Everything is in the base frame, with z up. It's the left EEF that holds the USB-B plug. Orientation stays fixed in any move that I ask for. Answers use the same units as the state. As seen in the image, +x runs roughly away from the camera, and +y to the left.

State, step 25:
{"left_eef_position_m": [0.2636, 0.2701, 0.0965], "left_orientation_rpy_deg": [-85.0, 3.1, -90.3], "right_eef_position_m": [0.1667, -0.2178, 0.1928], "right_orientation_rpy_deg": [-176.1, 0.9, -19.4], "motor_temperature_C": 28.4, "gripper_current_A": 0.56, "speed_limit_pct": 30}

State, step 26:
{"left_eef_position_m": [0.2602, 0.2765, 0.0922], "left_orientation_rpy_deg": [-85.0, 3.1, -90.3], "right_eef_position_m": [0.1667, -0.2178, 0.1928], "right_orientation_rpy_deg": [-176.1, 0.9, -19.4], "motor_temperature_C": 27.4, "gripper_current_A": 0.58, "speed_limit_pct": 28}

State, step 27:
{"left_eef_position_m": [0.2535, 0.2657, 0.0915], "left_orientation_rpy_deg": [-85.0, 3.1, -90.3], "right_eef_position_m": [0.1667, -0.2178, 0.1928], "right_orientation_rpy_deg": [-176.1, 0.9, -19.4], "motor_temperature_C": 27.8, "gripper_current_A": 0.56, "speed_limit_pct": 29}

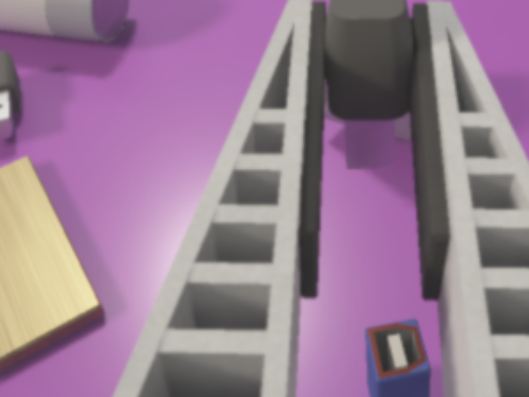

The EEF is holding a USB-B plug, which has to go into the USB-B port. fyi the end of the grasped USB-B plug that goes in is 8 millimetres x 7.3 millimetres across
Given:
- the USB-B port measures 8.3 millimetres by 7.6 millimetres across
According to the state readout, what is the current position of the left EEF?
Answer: [0.2535, 0.2657, 0.0915]
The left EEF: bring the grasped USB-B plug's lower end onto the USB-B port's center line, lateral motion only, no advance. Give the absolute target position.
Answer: [0.2518, 0.2615, 0.0915]
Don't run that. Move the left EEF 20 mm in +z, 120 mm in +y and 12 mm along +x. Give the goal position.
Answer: [0.2655, 0.3857, 0.1115]
